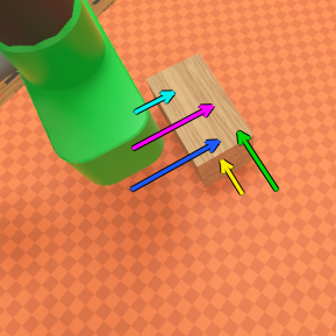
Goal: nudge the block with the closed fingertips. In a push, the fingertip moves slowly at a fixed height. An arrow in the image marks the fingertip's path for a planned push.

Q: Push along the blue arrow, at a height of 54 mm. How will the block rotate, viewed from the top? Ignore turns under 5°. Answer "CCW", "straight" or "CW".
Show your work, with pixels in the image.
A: The push goes from (132, 189) to (217, 141).
In the image, it goes mostly right.
The center of mass is at (202, 121). Projected to the push's height, it's at (198, 109).
The push's line passes below the center of mass.
Pushing right, below the center of mass, turns it counterclockwise.
Answer: CCW
